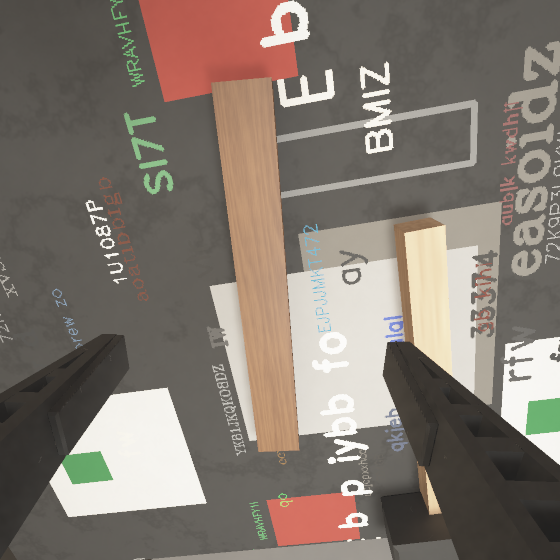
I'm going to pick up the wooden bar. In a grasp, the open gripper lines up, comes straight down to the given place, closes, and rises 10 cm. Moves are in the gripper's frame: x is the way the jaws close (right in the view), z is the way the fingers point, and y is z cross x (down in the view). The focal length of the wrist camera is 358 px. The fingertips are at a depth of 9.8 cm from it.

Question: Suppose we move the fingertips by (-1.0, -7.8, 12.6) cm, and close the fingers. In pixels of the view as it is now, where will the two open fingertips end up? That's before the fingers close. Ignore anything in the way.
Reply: (188, 91) and (322, 93)

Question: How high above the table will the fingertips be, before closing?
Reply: 0.7 cm

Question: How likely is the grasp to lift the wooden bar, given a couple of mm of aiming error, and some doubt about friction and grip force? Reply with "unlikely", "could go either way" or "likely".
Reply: likely

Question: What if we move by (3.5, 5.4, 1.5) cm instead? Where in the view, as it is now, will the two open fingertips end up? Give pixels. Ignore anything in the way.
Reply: (259, 459) and (452, 465)

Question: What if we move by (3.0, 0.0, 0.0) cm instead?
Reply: (237, 354) and (496, 361)

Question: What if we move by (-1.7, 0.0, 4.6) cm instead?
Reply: (132, 287) and (310, 291)

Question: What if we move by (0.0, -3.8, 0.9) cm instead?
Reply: (121, 206) and (393, 211)

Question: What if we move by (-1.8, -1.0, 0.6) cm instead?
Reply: (65, 307) and (316, 313)

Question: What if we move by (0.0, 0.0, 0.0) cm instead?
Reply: (127, 350) and (384, 356)
